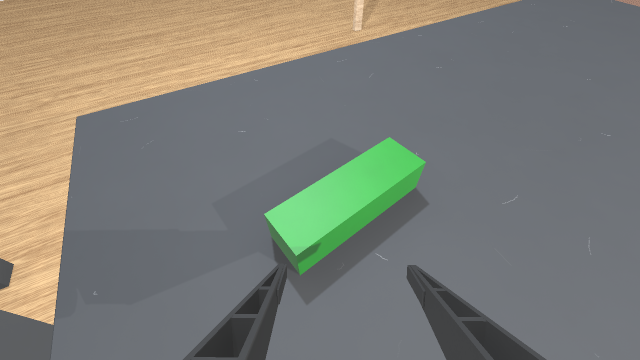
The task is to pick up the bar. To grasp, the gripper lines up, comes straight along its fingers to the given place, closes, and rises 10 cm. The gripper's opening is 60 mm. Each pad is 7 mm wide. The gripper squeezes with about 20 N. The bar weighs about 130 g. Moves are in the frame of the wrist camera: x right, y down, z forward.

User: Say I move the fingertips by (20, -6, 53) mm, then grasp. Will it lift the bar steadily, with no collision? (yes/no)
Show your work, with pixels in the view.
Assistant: Open fingertips: (324, 236) and (410, 236)
Their height above the table: 14 mm
Way in: a finger hits the bar at (317, 242).
Answer: no

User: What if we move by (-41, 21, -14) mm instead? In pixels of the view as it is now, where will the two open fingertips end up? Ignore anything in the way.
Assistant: (192, 328) and (324, 329)

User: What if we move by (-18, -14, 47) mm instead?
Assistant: (269, 226) and (358, 226)

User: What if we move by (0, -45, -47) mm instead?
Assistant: (268, 182) and (454, 182)

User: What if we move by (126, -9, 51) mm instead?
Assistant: (476, 232) and (565, 233)

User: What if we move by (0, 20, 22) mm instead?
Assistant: (291, 292) and (394, 293)

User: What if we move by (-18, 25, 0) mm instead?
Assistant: (251, 320) and (370, 321)

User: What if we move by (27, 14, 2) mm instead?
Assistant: (339, 296) and (458, 297)

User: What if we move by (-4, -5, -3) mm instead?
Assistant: (277, 263) and (400, 264)
